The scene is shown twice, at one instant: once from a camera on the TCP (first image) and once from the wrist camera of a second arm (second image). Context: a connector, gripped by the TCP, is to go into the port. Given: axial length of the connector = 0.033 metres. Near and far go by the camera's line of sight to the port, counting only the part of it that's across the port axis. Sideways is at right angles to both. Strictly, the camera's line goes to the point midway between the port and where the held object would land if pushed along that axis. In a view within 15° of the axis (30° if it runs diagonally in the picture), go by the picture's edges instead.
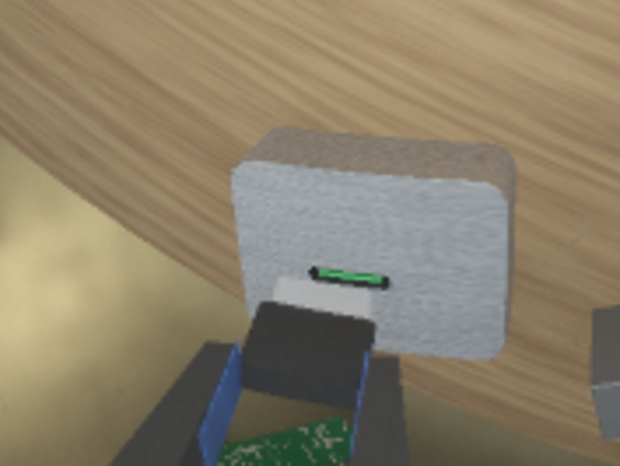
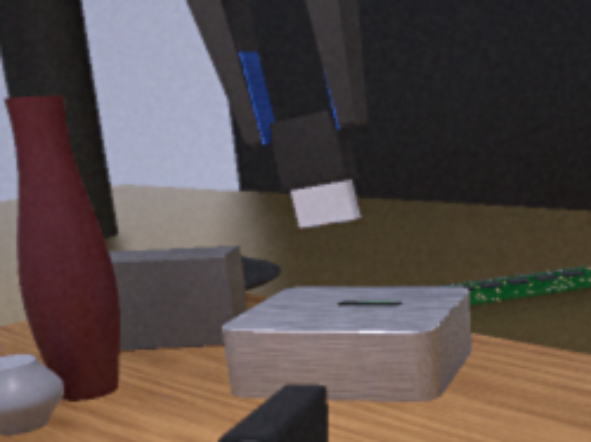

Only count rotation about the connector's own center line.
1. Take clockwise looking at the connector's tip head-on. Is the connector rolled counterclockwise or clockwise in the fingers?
counterclockwise
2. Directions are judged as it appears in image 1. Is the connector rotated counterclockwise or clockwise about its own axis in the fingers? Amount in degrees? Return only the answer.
clockwise, 9.2 deg
